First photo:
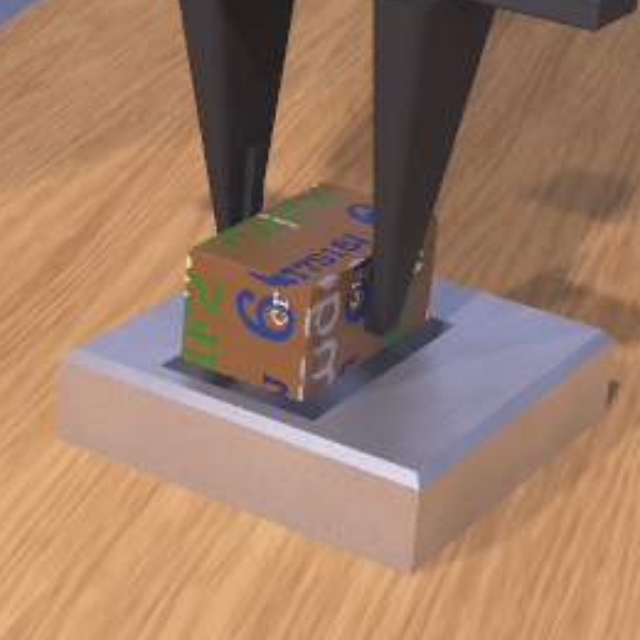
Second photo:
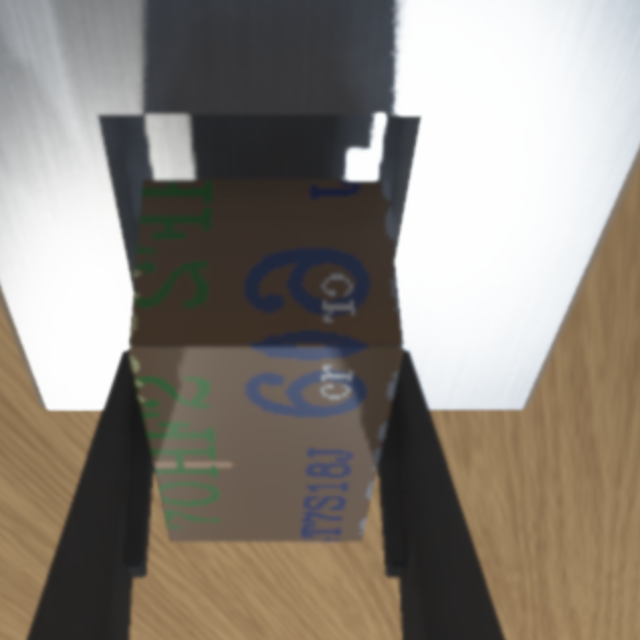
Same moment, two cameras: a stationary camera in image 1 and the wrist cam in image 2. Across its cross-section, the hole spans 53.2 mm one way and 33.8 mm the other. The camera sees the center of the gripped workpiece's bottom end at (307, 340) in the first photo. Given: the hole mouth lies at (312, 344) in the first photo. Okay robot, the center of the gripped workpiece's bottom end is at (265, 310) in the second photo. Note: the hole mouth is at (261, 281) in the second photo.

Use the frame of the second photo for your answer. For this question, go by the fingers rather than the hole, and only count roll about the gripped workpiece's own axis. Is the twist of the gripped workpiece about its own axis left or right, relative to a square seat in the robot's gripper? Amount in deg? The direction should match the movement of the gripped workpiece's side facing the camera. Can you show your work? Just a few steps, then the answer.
Across its leading end, its midline runs from (163, 310) to (368, 310)
Square in the fingers, that would run from (163, 310) to (368, 310)
So it's rolled about 0°
=> 0°
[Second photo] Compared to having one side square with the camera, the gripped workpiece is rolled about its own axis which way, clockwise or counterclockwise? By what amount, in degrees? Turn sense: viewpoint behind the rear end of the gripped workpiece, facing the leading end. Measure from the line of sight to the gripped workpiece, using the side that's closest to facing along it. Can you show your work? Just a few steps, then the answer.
Across its leading end, its midline runs from (163, 310) to (368, 310)
Square to the camera, that would run from (163, 310) to (368, 310)
So it's rolled about 0°
=> 0°
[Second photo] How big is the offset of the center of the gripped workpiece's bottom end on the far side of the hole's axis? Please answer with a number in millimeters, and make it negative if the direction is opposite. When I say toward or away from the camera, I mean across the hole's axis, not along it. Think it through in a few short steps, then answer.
The second photo: leading end at (265, 310), hole at (261, 281)
The first photo: leading end at (307, 340), hole at (312, 344)
Let g be the gap along the axis, d the offset away from the second photo's camera, and s the offset to the right in the second photo
s ≈ 0.6 mm
In the second photo it looks 3.7 mm out along the axis: 0.77 g + 0.64 d = 3.7
In the first photo it looks 0.8 mm out along the axis: 0.9 g - 0.37 d - 0.22 s = 0.8
Solving: g = 2.3 mm, d = 3.0 mm
=> 3.0
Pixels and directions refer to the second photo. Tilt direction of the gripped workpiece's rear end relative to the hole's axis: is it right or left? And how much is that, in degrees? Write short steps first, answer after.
Leading end at (265, 310)
20 mm back along its center line: (265, 443)
If it were straight, that would be at (265, 444)
The difference has a component of 0.0 px right
At about 8.43 px/mm, that's 0.0 / 8.43 = 0.0 mm
Its rear end leans asin(0.0 / 20) = 0° that way
=> 0°
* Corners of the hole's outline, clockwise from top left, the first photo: (160, 365), (312, 278), (456, 325), (313, 421)
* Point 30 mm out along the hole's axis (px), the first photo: (325, 200)
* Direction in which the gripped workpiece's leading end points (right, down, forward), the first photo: [-0.08, 0.94, 0.33]
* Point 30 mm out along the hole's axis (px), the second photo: (260, 491)
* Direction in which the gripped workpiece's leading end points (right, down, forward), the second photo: [0.00, -0.85, 0.52]
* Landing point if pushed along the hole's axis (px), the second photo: (265, 296)
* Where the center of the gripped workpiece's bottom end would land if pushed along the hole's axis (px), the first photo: (306, 350)
